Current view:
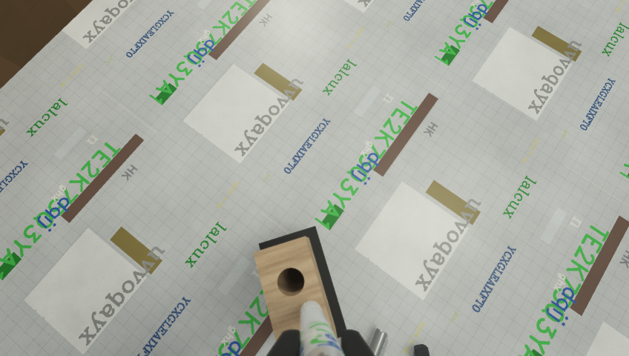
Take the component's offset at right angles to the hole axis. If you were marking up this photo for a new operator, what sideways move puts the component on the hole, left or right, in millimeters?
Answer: Left, 9 mm

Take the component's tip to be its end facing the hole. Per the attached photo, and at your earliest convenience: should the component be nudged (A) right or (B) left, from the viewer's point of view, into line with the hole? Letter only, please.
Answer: B

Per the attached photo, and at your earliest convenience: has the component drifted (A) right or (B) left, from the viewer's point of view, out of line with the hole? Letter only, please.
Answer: A

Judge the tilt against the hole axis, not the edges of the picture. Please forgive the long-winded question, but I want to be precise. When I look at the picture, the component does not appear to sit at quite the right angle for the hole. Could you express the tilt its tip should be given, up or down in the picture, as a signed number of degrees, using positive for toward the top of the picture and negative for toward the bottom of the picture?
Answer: +4°

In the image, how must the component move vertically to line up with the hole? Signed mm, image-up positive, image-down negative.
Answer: +11 mm

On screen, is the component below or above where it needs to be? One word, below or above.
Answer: below

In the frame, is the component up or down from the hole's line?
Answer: It's down from the line in the frame.

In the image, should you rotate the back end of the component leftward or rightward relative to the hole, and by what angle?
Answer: Leftward, 4°

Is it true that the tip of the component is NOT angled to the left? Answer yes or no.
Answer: no
